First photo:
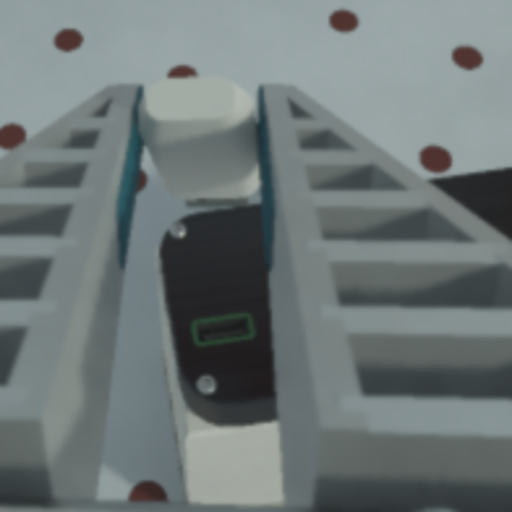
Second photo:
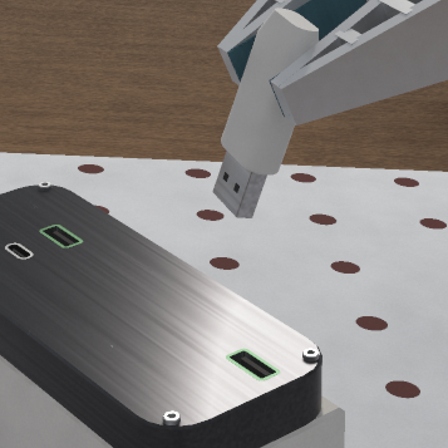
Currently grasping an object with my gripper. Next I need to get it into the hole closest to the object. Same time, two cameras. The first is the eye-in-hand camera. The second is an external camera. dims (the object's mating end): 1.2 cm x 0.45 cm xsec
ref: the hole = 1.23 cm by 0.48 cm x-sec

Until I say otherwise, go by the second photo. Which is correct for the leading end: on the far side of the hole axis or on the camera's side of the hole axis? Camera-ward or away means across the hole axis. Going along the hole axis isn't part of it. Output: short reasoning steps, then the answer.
The second photo: leading end at (231, 205), hole at (252, 364)
The first photo: leading end at (217, 196), hole at (223, 329)
Let g be the gap along the axis, d the offset away from the second photo's camera, and s the offset to the right in the second photo
s ≈ -4.5 mm
In the second photo it looks 35.2 mm out along the axis: 0.84 g + 0.54 d = 35.2
In the first photo it looks -1.8 mm across the axis (right is positive): 0.9 d - 0.44 s = -1.8
Solving: g = 44.6 mm, d = -4.2 mm
Final answer: camera's side

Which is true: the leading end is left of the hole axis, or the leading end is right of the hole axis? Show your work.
Leading end at (231, 205), hole at (252, 364)
Gap along the axis ≈ 44.5 mm
Pushed straight in, it lands at (233, 374)
Its miss has a component of 18.8 px left
Scale that way ≈ 4.22 px/mm
Offset = 18.8 / 4.22 = 4.5 mm
Final answer: left

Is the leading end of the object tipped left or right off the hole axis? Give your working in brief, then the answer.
Leading end at (231, 205)
30 mm back along its center line: (273, 85)
If it were straight, that would be at (230, 81)
The difference has a component of 43.5 px right
At about 4.58 px/mm, that's 43.5 / 4.58 = 9.5 mm
Its rear end leans asin(9.5 / 30) = 18° that way, so its leading end points left
Final answer: left

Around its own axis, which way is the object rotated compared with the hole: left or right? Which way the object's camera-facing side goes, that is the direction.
left

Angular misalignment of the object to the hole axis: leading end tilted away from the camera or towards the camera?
towards
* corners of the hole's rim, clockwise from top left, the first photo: (195, 324), (247, 316), (251, 334), (198, 342)
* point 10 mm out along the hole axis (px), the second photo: (252, 328)
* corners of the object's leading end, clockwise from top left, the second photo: (211, 192), (228, 193), (252, 219), (235, 217)
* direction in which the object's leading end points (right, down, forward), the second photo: [-0.30, 0.91, 0.30]
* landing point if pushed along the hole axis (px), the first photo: (216, 306)

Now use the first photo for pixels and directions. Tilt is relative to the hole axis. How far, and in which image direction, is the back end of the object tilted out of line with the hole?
5° to the left

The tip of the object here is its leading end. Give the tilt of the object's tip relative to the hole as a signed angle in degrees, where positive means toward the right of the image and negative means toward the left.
+5°
